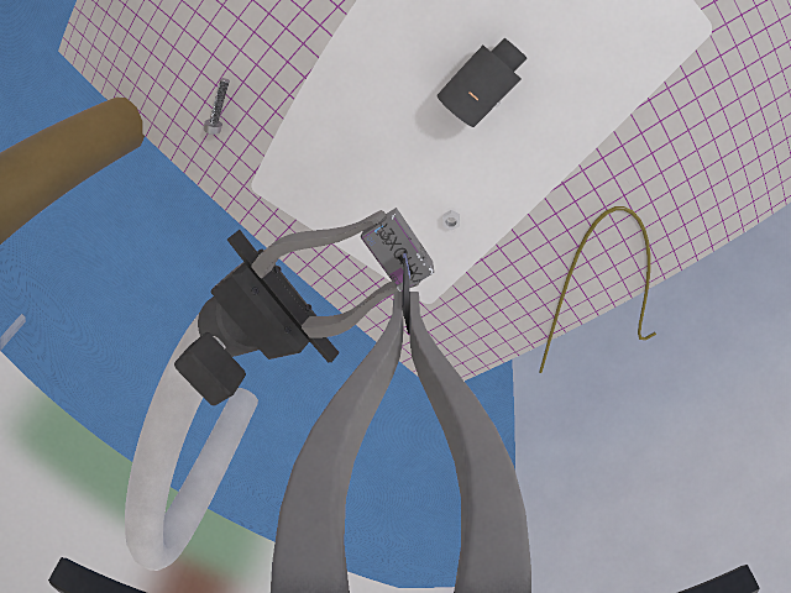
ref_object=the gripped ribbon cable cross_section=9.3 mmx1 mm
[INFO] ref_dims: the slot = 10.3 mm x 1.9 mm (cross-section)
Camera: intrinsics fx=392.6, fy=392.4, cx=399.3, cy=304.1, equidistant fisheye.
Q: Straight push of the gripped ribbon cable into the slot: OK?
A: No. Roll the gripped ribbon cable 22° counterclockwise, as seen from its tail end. Shift the gripped ribbon cable 3.1 mm away from the camera. Then push it straight in.
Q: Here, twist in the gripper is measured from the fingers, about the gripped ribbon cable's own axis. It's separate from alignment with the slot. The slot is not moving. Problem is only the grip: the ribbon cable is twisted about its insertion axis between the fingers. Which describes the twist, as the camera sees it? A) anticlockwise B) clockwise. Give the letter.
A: A
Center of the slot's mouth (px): [405, 265]
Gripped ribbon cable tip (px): [406, 260]
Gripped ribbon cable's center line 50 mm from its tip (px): [406, 311]
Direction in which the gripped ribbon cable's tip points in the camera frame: [0.02, -0.43, 0.90]
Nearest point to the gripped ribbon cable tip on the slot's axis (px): [405, 267]
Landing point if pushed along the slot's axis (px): [406, 259]
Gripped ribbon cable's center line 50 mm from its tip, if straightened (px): [403, 314]
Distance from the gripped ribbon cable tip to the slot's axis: 3.1 mm
